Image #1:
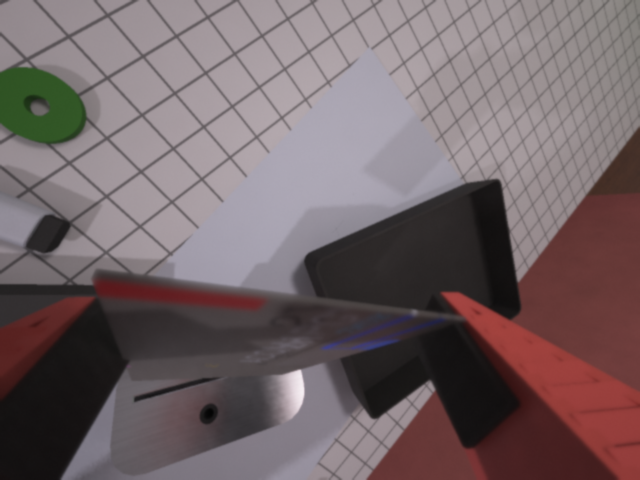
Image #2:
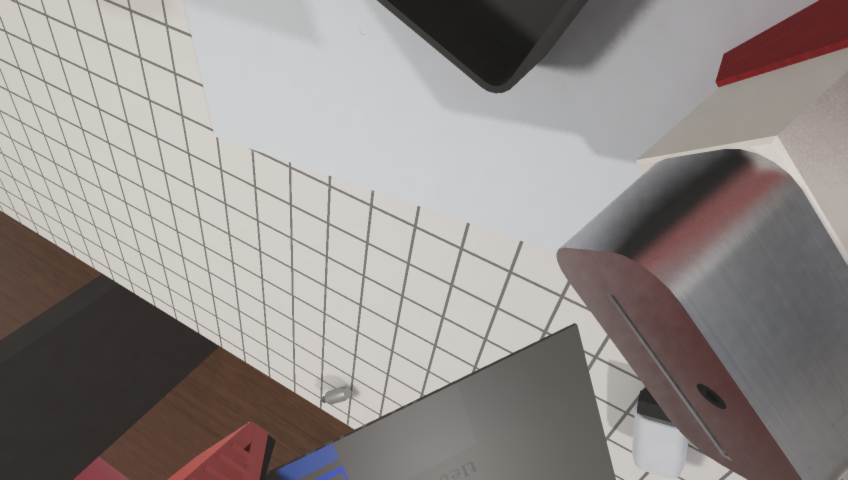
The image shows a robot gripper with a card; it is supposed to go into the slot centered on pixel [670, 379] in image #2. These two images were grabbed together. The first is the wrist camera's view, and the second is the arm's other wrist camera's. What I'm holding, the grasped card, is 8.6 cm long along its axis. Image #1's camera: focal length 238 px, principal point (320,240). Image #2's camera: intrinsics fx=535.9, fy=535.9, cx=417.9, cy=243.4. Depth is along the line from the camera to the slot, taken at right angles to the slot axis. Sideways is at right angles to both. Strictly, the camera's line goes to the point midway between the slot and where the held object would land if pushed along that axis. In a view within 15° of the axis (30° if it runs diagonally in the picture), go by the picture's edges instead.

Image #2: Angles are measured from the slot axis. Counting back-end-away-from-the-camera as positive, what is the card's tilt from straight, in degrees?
-10 degrees

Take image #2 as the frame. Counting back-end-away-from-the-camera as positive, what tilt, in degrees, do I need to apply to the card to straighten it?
10 degrees

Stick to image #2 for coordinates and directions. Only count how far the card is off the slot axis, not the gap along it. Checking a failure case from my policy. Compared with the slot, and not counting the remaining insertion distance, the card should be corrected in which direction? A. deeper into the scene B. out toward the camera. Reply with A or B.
A

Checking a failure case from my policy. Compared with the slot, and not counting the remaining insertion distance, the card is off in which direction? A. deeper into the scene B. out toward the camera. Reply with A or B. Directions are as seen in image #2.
B

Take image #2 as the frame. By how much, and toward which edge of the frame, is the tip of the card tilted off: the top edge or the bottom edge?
14° toward the bottom edge

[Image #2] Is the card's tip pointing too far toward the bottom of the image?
Yes

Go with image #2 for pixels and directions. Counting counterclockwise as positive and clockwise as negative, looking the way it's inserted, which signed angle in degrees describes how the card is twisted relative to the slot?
-12°

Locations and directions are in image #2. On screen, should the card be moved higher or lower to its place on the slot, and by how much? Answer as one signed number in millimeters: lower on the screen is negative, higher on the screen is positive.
-4.5 mm

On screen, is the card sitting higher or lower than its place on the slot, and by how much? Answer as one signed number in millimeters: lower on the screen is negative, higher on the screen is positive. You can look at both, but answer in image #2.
+4.5 mm

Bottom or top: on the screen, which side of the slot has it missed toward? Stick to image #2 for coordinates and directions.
top
